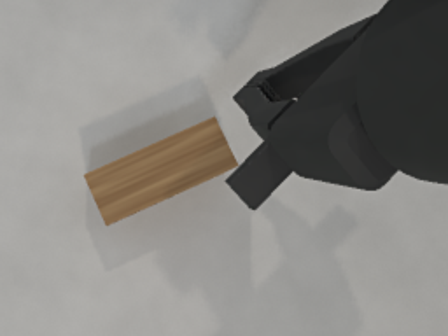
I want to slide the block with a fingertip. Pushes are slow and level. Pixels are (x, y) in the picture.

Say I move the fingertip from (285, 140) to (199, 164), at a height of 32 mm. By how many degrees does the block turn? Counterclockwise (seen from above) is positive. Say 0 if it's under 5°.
0
